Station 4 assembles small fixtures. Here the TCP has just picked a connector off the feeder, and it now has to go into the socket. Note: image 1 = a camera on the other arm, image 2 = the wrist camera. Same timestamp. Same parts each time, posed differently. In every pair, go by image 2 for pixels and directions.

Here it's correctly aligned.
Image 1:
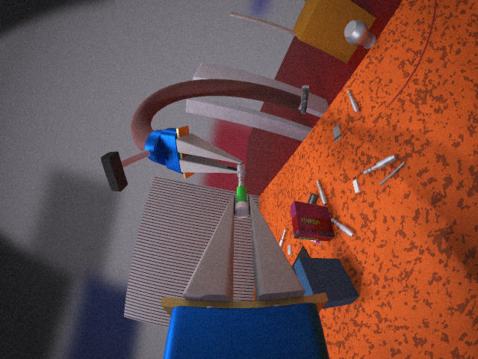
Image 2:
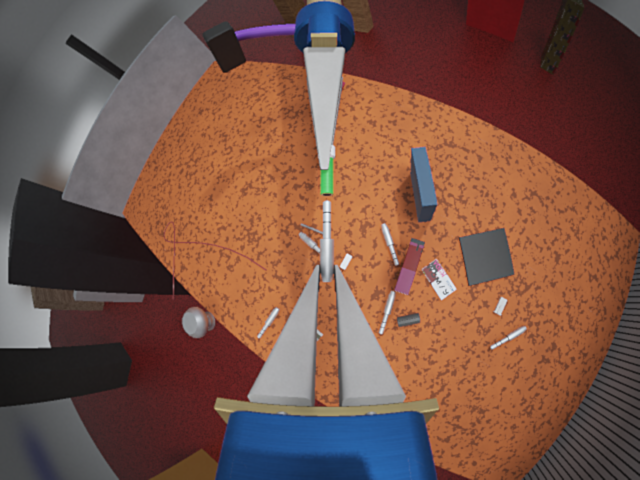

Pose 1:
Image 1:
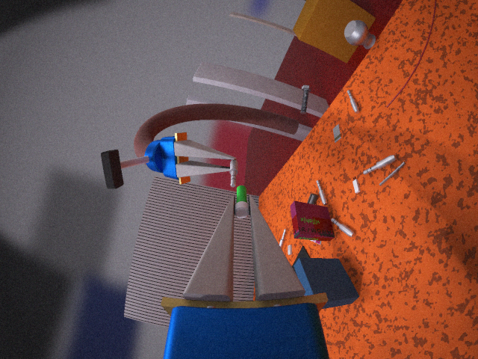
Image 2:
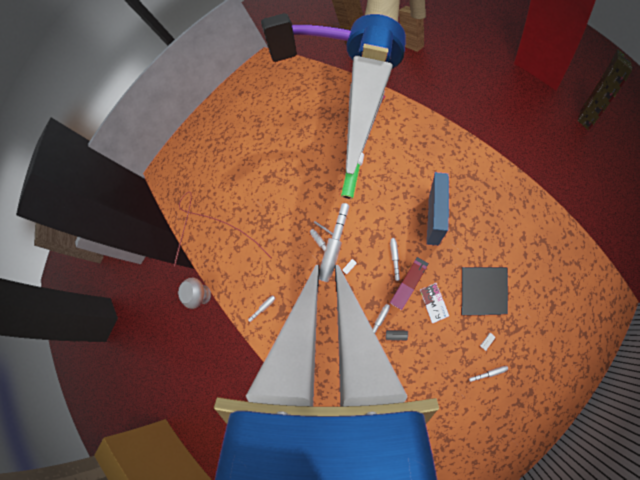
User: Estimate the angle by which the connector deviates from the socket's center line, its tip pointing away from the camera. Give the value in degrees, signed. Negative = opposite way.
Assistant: 0
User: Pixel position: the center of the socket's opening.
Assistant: [347, 197]
